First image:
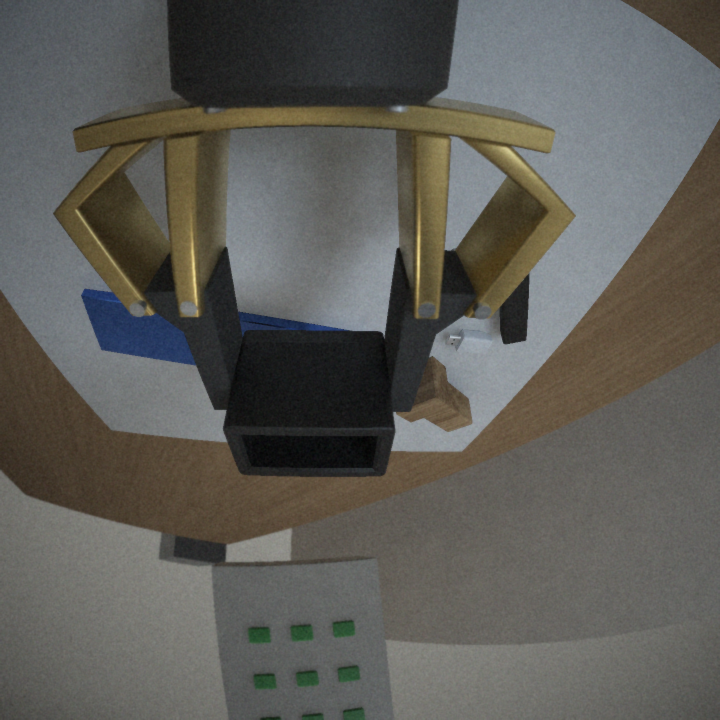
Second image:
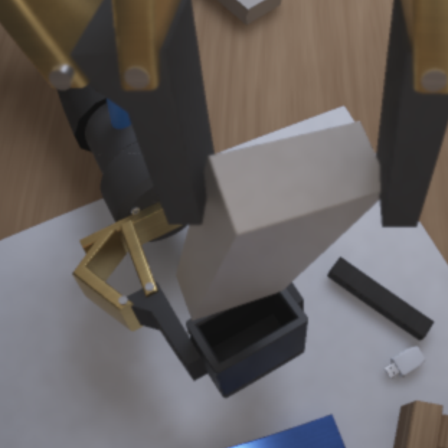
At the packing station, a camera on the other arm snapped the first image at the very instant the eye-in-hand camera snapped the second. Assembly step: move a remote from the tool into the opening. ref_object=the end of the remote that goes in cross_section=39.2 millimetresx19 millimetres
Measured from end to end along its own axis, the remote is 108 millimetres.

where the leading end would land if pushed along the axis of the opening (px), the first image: (296, 448)
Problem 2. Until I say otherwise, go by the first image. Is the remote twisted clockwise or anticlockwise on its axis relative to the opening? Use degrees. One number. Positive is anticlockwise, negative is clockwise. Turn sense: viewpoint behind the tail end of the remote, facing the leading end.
-9
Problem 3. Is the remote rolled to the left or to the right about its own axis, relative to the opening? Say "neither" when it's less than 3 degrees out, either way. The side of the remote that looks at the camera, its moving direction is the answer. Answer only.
right
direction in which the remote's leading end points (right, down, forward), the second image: [-0.36, 0.42, 0.83]
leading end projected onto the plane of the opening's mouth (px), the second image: (235, 318)
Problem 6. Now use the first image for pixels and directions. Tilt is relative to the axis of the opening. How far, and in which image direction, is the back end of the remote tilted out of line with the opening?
5° to the right
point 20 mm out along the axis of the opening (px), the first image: (308, 516)
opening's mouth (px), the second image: (246, 321)
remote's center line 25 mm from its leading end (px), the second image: (240, 267)
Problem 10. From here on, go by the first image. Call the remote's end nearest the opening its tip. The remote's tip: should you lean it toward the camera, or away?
away
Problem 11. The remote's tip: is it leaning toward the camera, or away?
toward
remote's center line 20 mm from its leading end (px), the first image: (299, 635)
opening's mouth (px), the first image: (310, 455)
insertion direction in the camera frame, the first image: [-0.05, -0.72, 0.69]
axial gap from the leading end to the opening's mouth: 34.7 mm
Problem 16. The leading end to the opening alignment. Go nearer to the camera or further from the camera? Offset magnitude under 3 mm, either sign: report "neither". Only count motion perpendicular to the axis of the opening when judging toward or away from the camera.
further
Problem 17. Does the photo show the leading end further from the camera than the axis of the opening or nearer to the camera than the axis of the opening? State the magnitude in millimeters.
3.7 mm nearer
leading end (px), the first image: (292, 562)
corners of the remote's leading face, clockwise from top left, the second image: (175, 275), (265, 248), (282, 290), (191, 320)
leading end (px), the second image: (229, 283)
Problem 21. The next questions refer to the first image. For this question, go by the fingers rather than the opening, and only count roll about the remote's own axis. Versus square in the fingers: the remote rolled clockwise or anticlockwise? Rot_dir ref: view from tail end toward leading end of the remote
anticlockwise
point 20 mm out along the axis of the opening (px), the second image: (244, 302)
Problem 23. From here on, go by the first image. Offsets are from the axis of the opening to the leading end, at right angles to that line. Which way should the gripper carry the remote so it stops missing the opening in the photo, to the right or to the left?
It should carry it to the right.
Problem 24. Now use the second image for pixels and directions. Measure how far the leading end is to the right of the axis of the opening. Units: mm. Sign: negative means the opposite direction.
-5.0
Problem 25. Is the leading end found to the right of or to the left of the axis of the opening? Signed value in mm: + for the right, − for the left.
-5.0
